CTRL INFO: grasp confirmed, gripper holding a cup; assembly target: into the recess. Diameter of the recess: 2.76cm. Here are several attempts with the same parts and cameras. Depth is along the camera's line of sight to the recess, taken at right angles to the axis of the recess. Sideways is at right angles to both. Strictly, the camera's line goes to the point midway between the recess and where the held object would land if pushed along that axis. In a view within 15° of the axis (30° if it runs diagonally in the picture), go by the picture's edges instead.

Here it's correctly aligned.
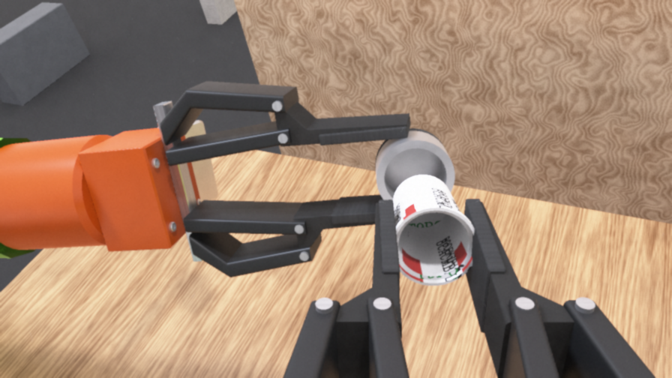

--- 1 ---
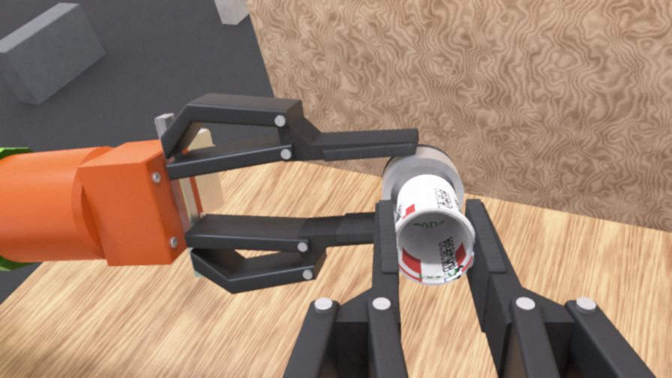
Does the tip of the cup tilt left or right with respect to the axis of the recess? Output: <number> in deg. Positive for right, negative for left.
2
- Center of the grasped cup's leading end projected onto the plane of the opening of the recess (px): (423, 187)
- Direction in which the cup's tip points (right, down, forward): [0.10, -0.35, 0.93]

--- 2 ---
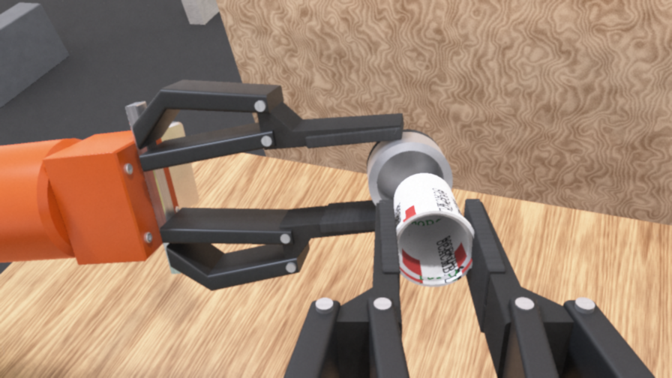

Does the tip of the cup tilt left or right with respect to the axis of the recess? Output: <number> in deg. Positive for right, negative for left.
3
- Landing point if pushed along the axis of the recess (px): (419, 189)
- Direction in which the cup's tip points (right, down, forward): [0.06, -0.38, 0.92]

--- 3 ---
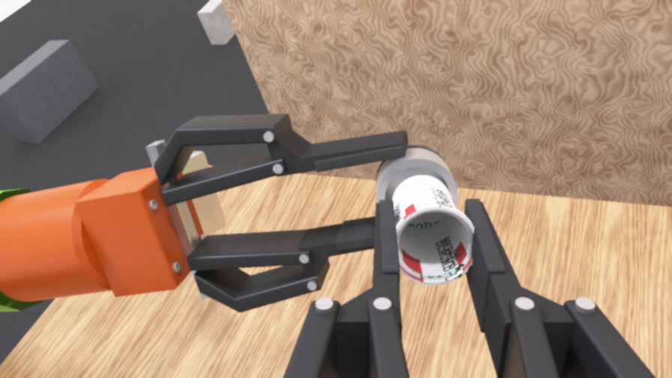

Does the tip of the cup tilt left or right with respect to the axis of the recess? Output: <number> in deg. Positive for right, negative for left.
-1
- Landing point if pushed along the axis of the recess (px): (416, 187)
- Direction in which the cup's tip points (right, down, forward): [0.04, -0.34, 0.94]

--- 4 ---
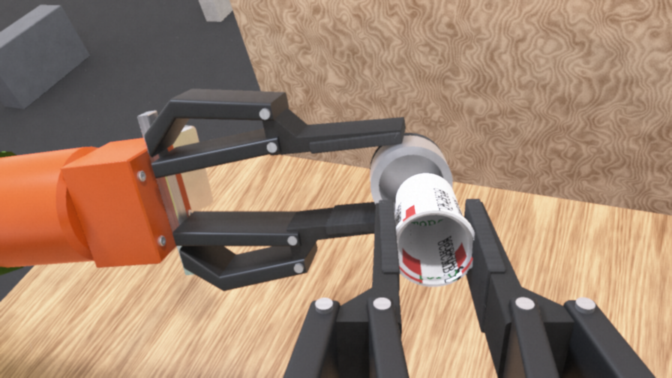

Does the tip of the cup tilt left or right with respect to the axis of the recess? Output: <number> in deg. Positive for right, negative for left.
2
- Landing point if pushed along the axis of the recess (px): (420, 185)
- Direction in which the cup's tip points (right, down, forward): [0.08, -0.38, 0.92]
